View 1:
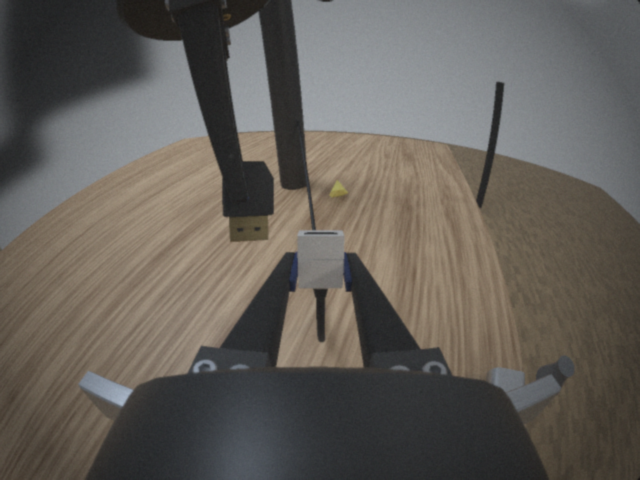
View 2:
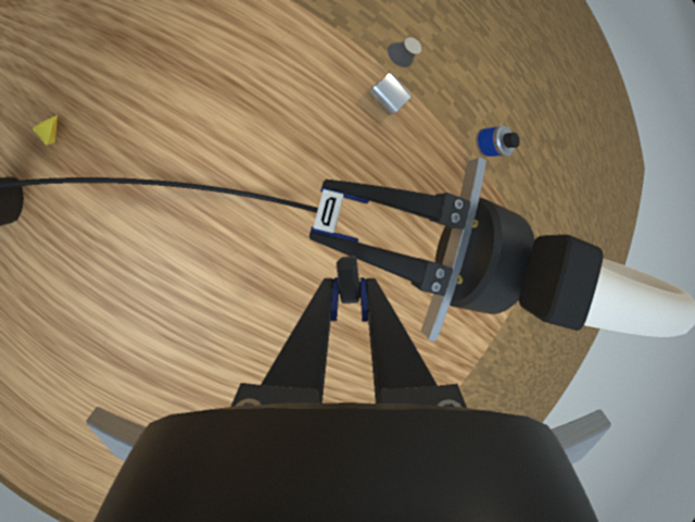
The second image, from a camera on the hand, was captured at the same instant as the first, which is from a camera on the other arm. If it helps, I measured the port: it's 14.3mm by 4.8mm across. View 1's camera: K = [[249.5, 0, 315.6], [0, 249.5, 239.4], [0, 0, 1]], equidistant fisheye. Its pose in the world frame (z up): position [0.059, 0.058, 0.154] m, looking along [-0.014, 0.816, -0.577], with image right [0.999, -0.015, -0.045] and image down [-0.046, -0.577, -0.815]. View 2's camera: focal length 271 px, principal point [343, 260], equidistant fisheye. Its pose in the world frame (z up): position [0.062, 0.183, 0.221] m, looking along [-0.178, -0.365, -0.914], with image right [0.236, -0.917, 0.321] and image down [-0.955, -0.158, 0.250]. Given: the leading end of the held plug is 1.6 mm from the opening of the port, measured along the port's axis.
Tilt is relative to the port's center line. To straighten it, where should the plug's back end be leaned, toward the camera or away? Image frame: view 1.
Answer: It should be leaned toward the camera.
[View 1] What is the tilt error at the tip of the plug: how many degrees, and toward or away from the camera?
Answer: 4.4° toward the camera
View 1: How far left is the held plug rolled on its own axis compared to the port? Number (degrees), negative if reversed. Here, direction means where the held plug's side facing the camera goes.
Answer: -21.6
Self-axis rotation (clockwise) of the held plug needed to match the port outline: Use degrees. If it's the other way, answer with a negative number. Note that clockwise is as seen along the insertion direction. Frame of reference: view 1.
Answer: +21.6
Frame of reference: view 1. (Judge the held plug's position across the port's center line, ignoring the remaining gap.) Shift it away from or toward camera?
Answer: Away
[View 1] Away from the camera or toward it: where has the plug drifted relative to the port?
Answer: Toward it
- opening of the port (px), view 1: [320, 233]
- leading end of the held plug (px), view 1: [248, 240]
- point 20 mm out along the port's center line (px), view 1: [320, 185]
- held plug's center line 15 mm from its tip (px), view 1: [247, 198]
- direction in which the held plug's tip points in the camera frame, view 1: [0.00, 0.98, 0.18]
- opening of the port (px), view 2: [328, 211]
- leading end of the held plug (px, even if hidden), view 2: [351, 273]
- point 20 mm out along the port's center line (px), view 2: [324, 208]
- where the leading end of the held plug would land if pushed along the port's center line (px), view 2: [351, 272]
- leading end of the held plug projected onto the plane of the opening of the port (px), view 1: [249, 244]
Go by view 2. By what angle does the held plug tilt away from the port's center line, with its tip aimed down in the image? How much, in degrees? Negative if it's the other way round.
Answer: +1.3
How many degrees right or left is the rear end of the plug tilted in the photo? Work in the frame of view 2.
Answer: 4.3° left.
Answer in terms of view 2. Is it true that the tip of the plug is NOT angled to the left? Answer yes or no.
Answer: yes
